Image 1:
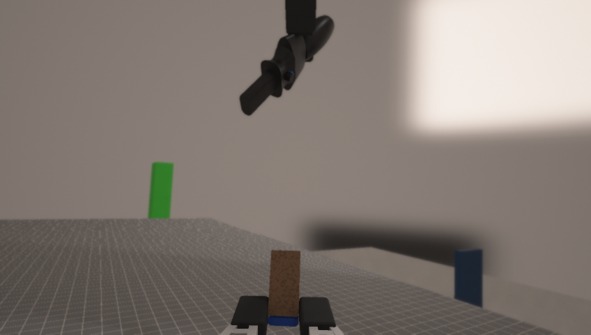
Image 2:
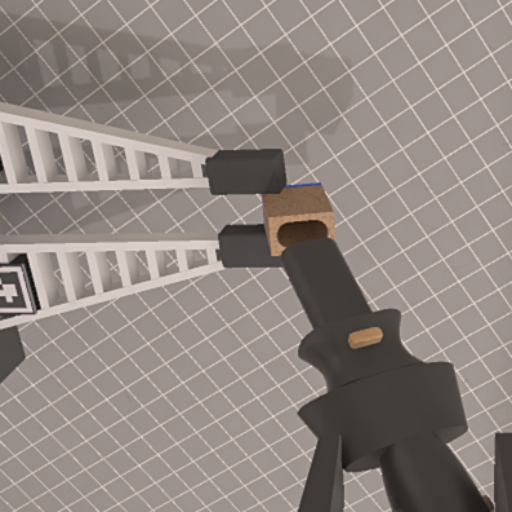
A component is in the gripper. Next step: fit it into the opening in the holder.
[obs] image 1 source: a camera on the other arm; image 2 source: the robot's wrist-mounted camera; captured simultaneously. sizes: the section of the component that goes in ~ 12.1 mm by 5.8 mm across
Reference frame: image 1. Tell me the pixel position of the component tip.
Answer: [245, 106]
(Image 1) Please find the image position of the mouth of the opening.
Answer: [286, 252]
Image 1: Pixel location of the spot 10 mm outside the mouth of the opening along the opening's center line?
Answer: [287, 227]
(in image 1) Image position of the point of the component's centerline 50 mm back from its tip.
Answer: [301, 49]
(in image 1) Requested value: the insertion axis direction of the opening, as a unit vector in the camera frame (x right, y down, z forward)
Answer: [-0.04, 0.94, -0.34]
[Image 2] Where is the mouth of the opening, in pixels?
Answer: [302, 234]
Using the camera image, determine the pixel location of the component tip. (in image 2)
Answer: [307, 249]
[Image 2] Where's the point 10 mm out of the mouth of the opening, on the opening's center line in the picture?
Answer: [307, 248]
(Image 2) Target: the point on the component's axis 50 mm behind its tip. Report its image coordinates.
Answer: [415, 462]
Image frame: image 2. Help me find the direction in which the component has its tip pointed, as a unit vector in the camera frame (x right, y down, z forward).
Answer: [-0.42, -0.78, 0.45]
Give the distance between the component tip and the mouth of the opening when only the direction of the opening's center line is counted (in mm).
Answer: 63.3 mm
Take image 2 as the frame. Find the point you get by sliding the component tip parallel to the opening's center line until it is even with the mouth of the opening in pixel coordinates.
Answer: [276, 157]
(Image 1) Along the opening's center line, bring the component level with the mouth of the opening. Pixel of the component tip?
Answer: [231, 249]
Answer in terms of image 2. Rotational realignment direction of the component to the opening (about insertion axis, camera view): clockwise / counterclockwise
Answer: counterclockwise
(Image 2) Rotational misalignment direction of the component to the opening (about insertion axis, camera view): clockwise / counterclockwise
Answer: clockwise
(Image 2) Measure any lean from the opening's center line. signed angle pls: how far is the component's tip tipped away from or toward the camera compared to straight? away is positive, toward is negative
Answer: -33°
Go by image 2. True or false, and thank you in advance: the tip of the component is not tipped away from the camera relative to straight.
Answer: True
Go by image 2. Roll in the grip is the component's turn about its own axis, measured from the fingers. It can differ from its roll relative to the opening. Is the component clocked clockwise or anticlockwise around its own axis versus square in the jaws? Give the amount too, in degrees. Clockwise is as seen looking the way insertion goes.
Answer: clockwise, 15°
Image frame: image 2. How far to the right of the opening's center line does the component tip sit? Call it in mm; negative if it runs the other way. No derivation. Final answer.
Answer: -0.1
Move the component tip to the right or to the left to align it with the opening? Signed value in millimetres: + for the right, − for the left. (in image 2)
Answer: 0.1
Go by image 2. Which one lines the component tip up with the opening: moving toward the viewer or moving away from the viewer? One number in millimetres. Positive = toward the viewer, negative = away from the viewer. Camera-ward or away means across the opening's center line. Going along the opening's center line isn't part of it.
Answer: -22.0
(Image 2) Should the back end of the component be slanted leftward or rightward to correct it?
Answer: It should be slanted leftward.
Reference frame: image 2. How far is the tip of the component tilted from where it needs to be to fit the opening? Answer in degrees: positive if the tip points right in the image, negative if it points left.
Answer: -7°
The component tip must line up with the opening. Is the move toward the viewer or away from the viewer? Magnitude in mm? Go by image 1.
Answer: away, 2.4 mm
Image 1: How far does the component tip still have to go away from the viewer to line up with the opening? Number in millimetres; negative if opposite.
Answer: 2.4
